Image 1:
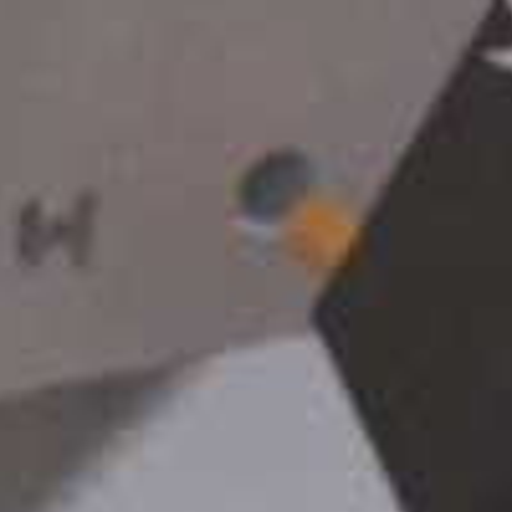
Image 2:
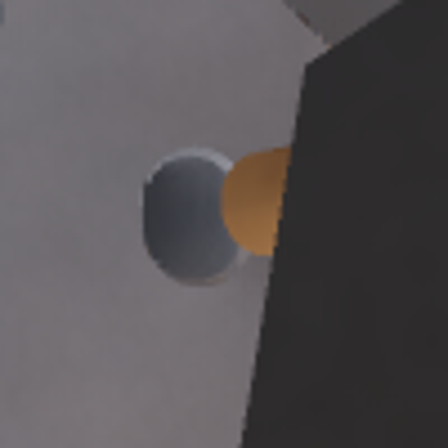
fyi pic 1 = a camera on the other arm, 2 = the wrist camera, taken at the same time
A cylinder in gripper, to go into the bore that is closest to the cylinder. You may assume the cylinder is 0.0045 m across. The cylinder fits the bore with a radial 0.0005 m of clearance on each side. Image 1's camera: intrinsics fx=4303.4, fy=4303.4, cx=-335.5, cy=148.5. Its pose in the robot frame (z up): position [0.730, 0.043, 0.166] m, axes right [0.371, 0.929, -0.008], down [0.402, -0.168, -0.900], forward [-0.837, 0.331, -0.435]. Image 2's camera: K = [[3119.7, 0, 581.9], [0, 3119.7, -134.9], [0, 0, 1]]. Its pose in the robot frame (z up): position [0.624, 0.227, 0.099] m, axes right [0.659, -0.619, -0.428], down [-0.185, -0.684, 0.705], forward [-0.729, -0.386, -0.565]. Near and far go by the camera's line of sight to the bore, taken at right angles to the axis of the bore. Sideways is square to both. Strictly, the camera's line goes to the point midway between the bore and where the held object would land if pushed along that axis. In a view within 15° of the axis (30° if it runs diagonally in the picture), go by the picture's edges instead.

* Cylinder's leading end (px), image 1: [315, 224]
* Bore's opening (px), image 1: [278, 192]
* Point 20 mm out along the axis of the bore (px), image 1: [436, 325]
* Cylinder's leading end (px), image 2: [263, 204]
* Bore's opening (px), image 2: [198, 216]
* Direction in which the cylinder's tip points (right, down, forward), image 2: [-0.66, 0.19, 0.73]
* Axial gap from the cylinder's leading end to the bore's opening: 5 mm
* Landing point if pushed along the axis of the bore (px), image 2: [199, 215]
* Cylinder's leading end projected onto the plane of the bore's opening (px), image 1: [278, 193]
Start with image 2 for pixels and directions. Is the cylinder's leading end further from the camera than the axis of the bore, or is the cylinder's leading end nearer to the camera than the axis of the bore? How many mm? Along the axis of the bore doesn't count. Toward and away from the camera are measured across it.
0 mm
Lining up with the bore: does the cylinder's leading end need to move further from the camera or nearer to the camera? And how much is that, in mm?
0 mm
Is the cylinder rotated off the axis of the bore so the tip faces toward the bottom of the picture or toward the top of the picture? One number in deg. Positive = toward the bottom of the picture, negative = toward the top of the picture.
0
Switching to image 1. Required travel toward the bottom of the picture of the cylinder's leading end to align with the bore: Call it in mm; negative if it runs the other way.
0
